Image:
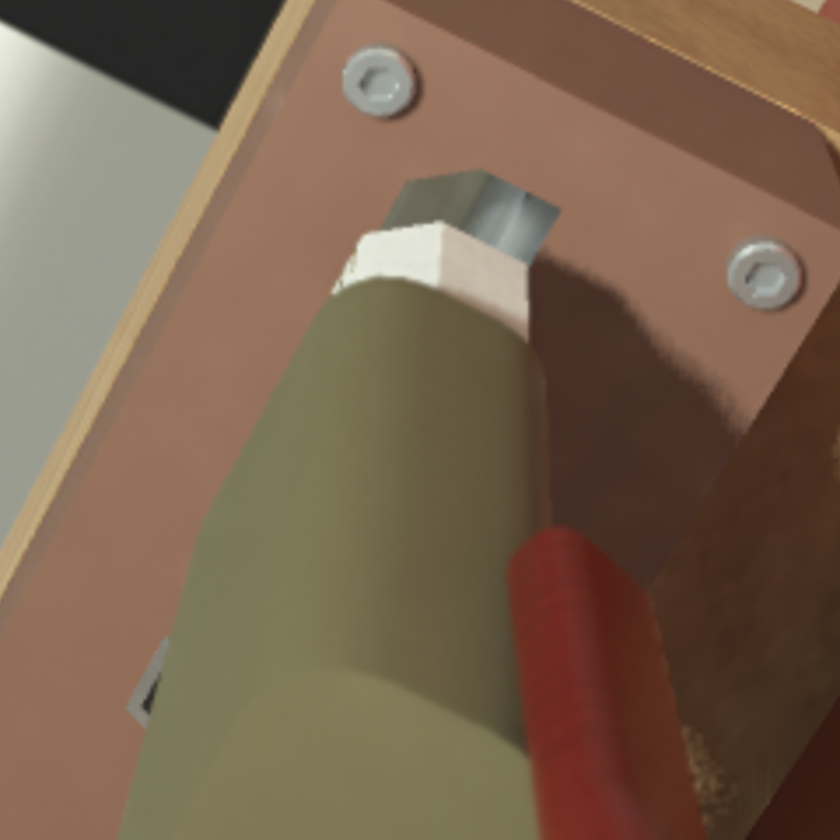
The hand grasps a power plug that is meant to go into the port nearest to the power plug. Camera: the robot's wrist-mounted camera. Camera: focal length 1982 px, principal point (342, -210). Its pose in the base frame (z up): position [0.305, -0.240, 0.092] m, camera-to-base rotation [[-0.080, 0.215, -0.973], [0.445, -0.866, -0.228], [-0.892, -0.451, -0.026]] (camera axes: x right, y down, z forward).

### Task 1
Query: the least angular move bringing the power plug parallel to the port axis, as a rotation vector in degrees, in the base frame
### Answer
[0, 0, 0]

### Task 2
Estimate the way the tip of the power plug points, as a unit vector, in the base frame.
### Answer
[-1.00, 0.00, 0.00]

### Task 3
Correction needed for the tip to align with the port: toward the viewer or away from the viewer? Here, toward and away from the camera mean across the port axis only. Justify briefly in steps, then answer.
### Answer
Tip at (381, 361), port at (424, 301)
Gap along the axis ≈ 14.6 mm
Pushed straight in, it lands at (393, 266)
Its miss has a component of 30.9 px toward the viewer
Scale that way ≈ 12.02 px/mm
Offset = 30.9 / 12.02 = 2.6 mm
So: away

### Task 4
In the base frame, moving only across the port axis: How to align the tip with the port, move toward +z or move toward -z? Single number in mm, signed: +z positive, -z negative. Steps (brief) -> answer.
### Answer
Move to the right ≈ 2.6 mm, along [0.00, 0.37, -0.93]
Move away from the viewer ≈ 2.6 mm, along [0.00, -0.93, -0.37]
z: 2.6 × -0.93 + 2.6 × -0.37 = -3.4 mm
So: -3.4

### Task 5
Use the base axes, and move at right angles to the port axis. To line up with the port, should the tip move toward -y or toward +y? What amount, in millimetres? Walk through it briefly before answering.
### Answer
Move to the right ≈ 2.6 mm, along [0.00, 0.37, -0.93]
Move away from the viewer ≈ 2.6 mm, along [0.00, -0.93, -0.37]
y: 2.6 × 0.37 + 2.6 × -0.93 = -1.5 mm
So: -y, 1.5 mm

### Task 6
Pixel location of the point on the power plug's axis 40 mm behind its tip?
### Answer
(332, 756)

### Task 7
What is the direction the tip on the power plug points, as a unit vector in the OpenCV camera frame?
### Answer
[0.08, -0.21, 0.97]

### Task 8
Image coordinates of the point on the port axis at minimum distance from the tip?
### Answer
(415, 399)
